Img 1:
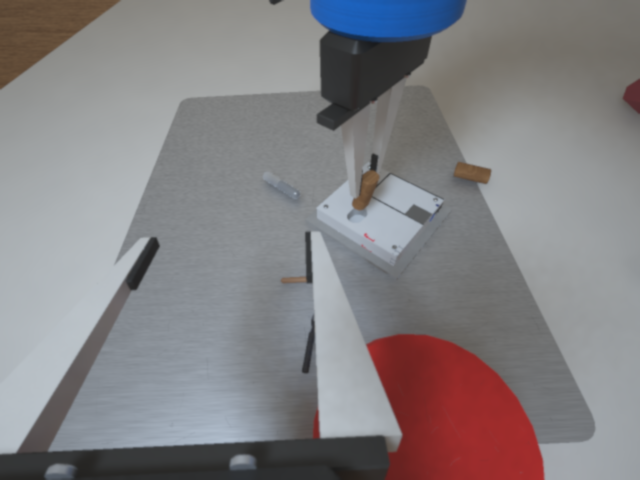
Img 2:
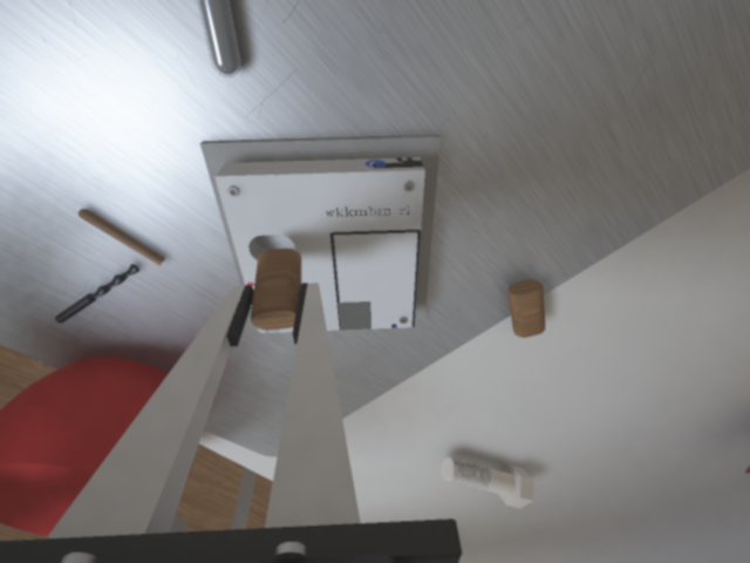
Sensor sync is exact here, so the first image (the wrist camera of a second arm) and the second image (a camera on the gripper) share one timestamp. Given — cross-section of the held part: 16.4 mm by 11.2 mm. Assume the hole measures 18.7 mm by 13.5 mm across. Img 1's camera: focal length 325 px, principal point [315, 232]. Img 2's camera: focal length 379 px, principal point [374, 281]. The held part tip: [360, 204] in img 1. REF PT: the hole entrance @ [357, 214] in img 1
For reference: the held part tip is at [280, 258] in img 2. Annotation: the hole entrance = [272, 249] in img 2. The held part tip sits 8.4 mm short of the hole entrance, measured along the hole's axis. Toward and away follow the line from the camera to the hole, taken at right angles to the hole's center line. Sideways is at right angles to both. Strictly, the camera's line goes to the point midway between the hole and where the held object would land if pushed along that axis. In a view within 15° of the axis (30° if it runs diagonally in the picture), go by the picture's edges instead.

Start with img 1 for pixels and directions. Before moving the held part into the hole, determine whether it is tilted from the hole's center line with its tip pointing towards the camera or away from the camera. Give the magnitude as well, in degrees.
away, 0.1°

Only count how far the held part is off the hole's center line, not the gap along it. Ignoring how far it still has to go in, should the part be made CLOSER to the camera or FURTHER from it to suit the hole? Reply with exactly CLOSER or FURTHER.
CLOSER

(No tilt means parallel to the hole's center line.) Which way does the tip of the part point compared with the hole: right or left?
Left

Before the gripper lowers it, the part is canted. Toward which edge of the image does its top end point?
Right

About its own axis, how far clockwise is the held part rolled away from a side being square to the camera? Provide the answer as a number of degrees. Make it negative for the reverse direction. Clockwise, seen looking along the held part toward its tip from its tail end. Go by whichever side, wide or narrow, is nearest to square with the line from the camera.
20.9
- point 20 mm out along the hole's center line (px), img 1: [358, 197]
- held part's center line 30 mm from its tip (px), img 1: [370, 176]
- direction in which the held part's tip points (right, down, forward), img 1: [-0.14, 0.59, 0.80]
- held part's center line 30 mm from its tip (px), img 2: [276, 319]
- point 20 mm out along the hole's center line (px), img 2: [262, 279]
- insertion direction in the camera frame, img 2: [-0.04, -0.61, 0.80]
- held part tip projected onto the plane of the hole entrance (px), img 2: [283, 246]
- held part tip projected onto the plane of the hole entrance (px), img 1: [359, 211]
